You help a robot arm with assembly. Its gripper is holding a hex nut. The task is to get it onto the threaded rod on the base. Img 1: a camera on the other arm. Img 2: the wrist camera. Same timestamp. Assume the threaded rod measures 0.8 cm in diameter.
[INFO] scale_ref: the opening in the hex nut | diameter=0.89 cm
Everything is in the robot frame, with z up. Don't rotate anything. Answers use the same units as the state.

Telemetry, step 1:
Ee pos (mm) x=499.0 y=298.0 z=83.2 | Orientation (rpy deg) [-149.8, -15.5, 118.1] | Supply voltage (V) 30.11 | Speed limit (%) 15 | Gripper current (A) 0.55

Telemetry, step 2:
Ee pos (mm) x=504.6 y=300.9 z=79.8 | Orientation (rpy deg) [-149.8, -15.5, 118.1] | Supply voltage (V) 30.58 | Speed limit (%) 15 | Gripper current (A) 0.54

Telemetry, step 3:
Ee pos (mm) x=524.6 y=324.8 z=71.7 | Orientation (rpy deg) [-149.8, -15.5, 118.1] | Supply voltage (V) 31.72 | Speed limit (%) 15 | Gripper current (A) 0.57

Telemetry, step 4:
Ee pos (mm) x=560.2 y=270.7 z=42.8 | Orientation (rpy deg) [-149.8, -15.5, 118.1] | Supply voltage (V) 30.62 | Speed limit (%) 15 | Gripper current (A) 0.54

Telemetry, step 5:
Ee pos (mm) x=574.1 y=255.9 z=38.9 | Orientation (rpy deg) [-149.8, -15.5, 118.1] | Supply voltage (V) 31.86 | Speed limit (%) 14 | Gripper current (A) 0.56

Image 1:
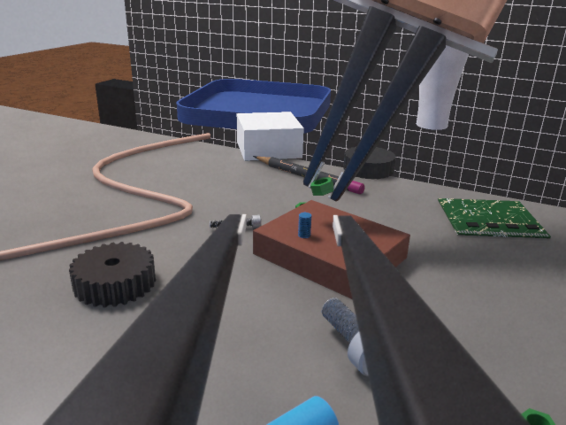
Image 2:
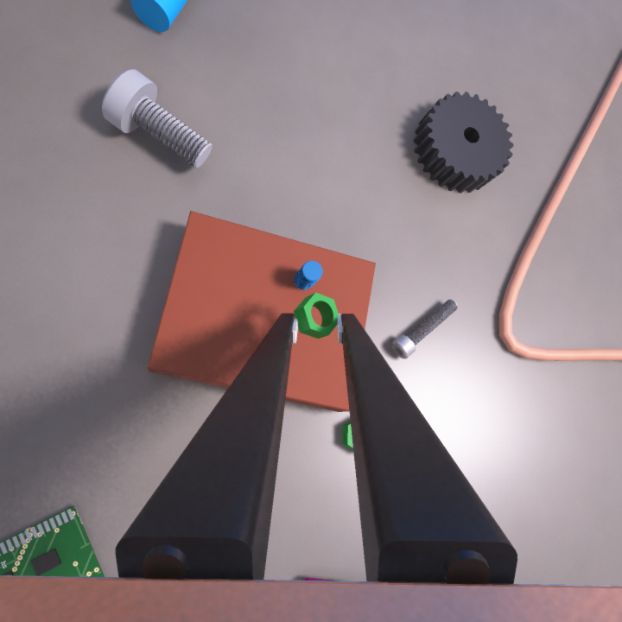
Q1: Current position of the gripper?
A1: x=574.1 y=255.9 z=38.9

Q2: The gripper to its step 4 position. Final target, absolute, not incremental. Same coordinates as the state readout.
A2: x=560.2 y=270.7 z=42.8

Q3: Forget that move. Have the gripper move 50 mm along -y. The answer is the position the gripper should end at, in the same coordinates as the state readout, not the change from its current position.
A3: x=574.1 y=205.9 z=38.9
